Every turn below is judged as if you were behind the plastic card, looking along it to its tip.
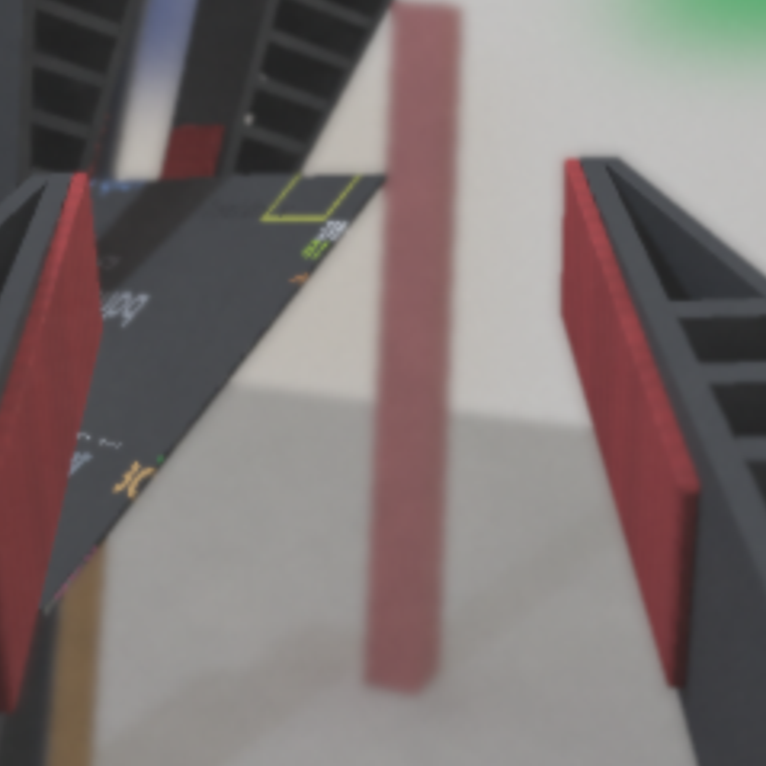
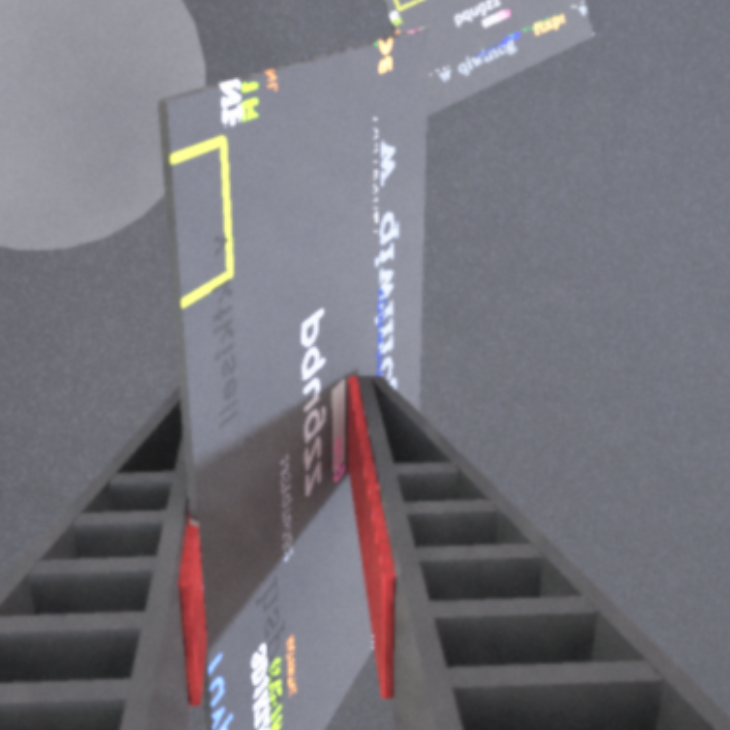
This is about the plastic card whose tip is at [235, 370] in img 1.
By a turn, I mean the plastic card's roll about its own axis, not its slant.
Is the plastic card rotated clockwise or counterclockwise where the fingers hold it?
Counterclockwise
